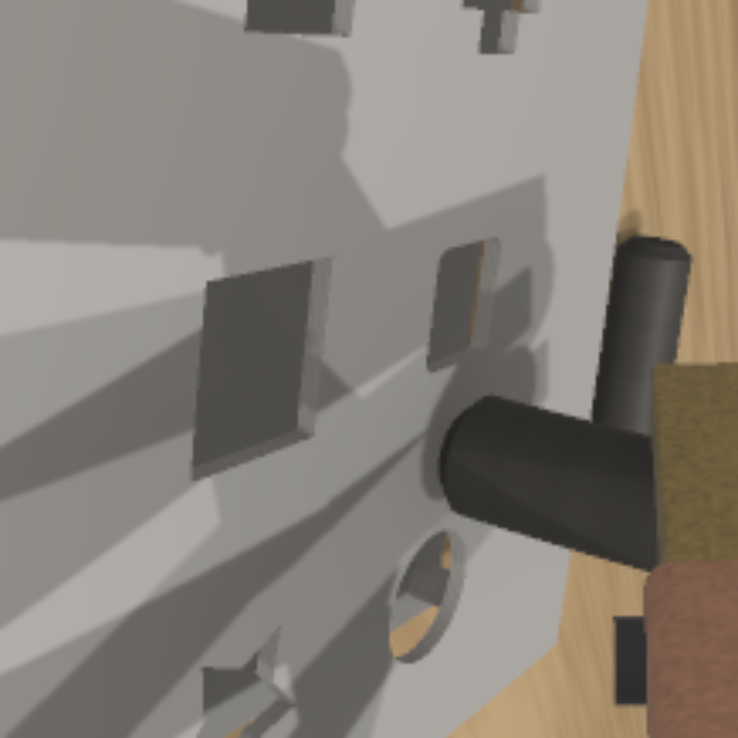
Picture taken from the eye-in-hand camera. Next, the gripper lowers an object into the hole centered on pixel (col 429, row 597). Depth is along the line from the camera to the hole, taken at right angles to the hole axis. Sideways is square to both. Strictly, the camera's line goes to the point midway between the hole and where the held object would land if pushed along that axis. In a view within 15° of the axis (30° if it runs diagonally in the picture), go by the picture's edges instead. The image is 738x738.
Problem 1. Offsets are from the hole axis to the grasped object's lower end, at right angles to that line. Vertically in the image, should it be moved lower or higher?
Lower

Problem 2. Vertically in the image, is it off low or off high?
High

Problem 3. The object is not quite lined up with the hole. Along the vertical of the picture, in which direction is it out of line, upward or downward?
Upward
